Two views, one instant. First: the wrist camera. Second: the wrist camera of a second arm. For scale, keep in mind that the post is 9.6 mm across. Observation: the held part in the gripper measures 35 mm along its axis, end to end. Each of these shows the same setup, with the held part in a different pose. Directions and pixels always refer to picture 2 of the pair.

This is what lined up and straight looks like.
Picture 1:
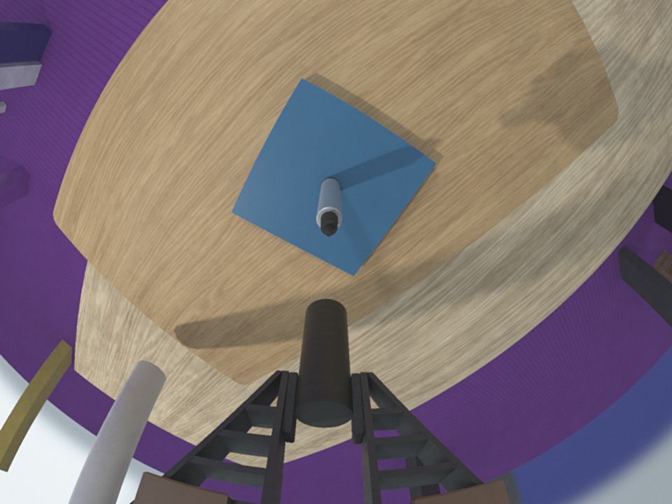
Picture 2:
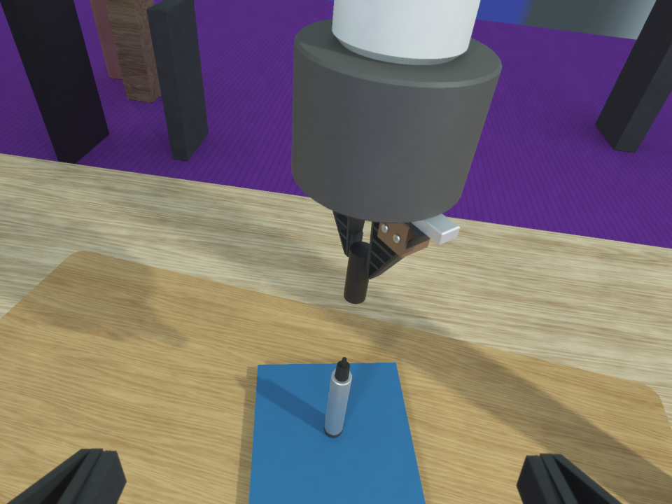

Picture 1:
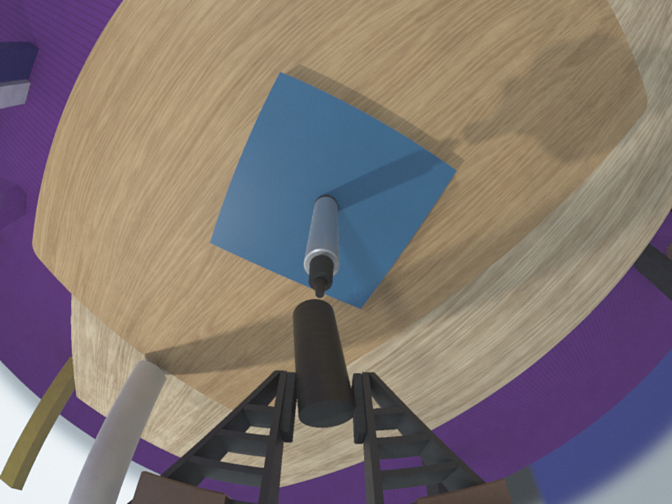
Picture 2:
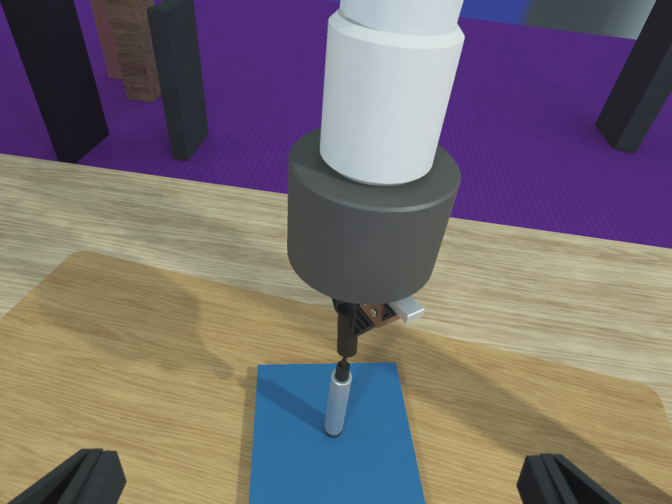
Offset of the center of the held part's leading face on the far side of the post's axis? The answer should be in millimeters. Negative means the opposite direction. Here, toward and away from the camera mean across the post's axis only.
-1.3
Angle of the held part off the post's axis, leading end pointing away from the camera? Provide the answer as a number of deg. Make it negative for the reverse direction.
-6

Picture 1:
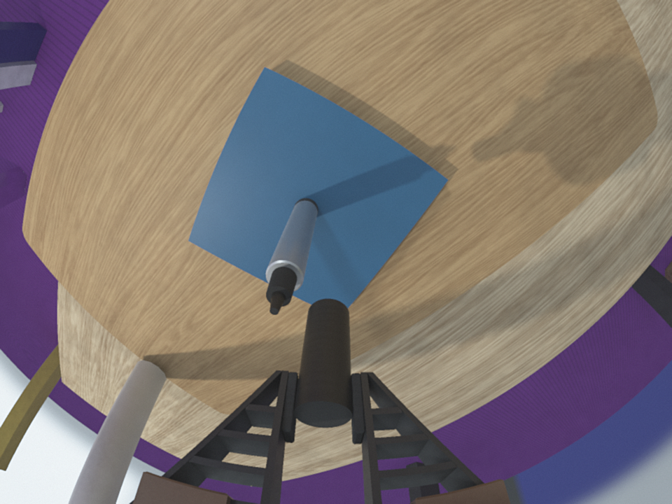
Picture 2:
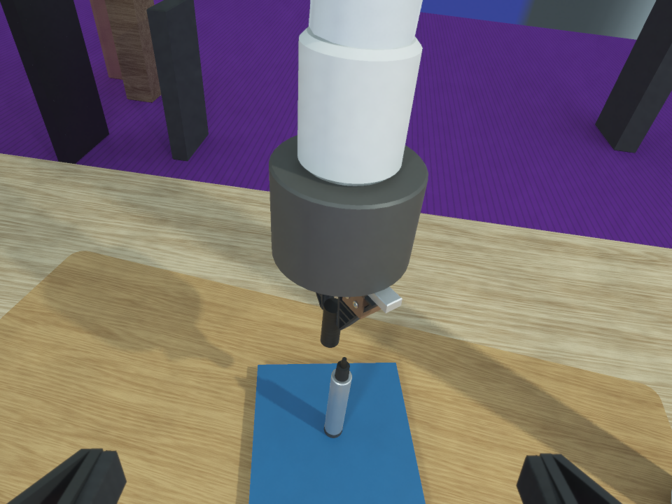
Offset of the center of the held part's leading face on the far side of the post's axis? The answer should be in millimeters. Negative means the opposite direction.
12.6
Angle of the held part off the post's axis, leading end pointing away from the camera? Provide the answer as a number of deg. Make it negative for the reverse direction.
0

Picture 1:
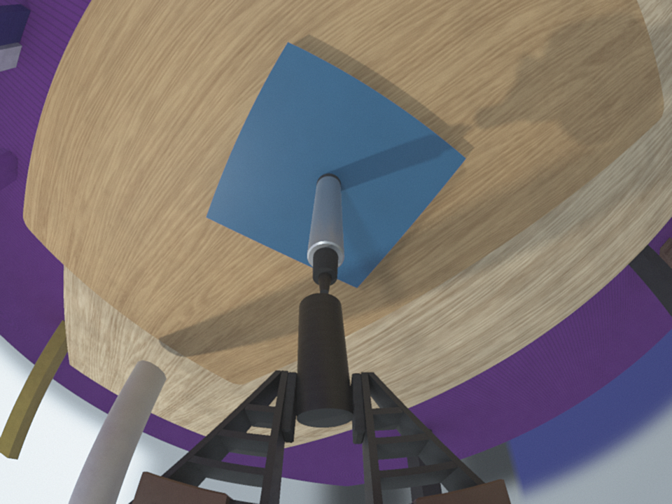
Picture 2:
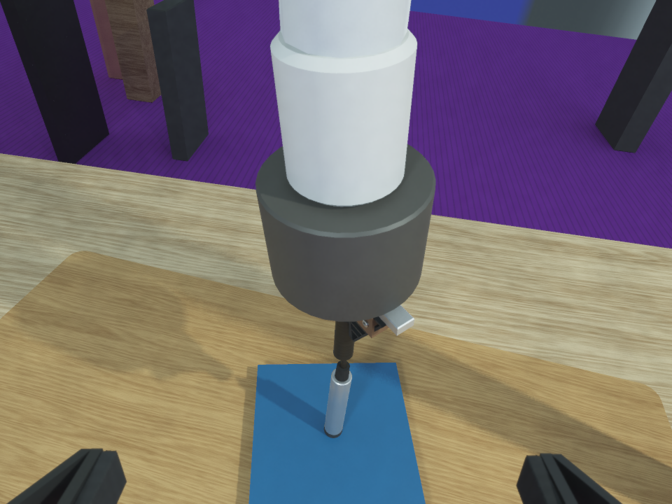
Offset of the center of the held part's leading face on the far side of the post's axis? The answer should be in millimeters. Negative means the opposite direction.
-2.6
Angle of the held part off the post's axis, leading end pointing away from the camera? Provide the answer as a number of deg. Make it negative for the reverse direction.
-3

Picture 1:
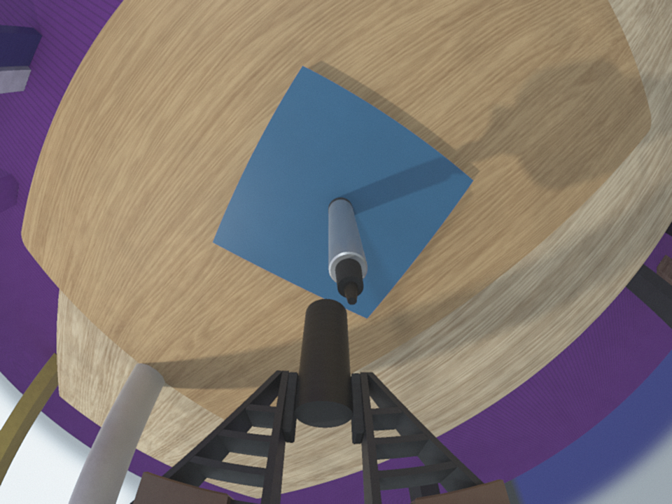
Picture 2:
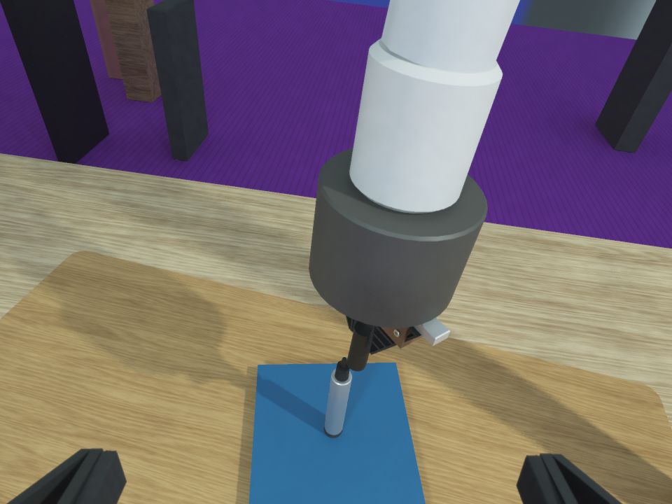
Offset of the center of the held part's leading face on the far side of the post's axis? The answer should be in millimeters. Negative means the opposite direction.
-3.2
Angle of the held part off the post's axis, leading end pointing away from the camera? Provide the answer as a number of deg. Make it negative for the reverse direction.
-1

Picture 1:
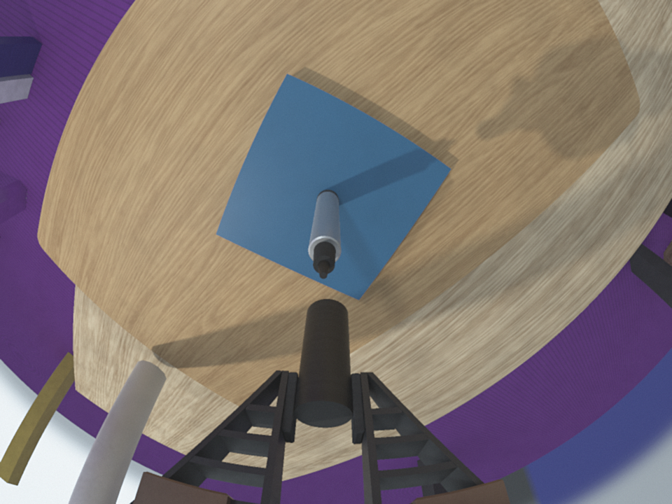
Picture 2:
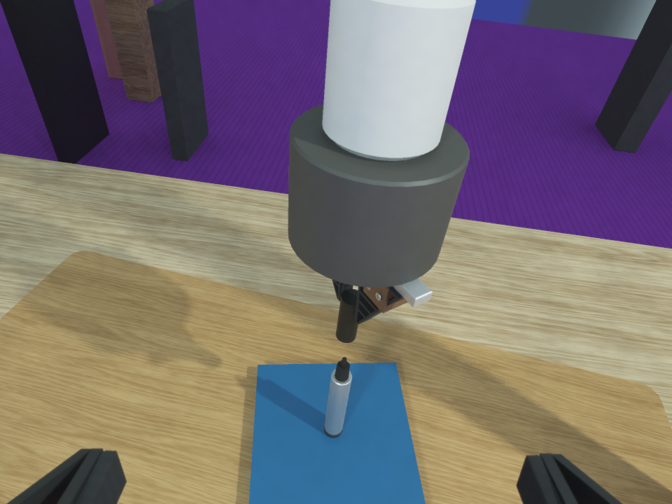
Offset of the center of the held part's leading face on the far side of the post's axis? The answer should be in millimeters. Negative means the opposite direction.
1.2
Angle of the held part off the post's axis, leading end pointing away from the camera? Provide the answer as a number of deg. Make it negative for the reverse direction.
1
